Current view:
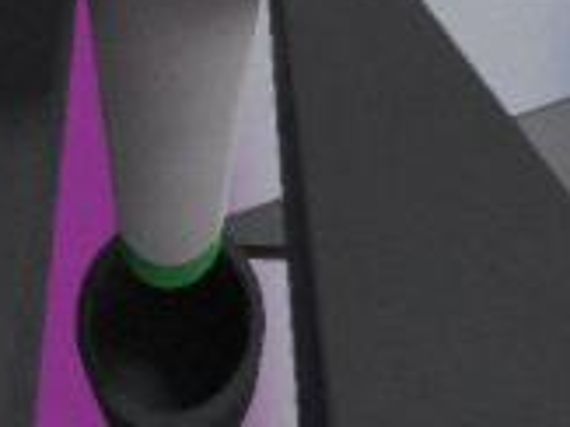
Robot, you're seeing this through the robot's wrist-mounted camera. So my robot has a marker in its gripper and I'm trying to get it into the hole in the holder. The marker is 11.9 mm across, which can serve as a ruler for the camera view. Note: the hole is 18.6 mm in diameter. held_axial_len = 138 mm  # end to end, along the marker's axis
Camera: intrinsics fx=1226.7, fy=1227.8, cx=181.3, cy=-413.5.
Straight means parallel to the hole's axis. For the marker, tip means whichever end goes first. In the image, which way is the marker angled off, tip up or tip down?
Tip up
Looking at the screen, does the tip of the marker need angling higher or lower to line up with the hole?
Lower
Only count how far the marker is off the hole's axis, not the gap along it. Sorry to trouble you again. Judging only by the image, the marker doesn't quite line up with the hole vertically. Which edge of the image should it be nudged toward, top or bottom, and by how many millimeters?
Bottom, 7.1 mm
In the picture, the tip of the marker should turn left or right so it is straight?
right
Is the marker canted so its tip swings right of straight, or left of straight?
Left
